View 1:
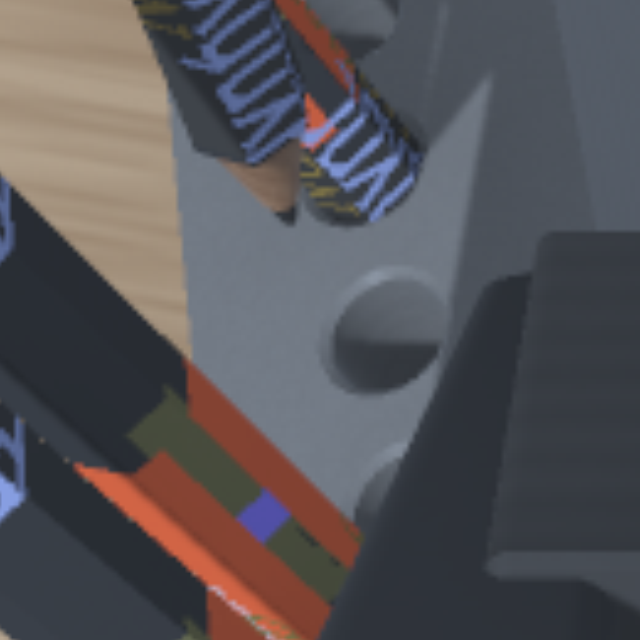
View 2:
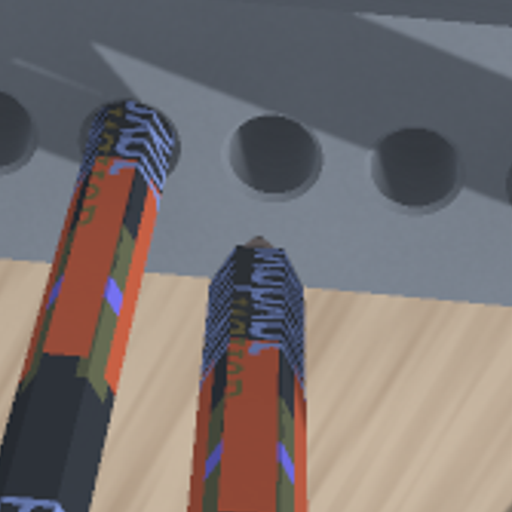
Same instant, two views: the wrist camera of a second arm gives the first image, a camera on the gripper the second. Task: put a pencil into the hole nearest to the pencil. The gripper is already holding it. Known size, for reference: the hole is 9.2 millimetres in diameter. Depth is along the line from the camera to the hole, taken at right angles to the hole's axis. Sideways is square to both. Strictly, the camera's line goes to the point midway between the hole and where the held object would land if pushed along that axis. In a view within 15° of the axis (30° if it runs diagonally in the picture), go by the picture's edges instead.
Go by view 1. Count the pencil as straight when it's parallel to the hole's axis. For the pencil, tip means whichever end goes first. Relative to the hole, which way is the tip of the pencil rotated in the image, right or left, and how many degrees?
Left, 11 degrees
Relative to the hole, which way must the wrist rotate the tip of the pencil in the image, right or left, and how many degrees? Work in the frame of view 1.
Right, 11 degrees
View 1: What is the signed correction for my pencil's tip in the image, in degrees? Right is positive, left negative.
11°
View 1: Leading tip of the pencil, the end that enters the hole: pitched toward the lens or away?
Away
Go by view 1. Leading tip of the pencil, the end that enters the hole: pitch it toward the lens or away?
Toward the lens
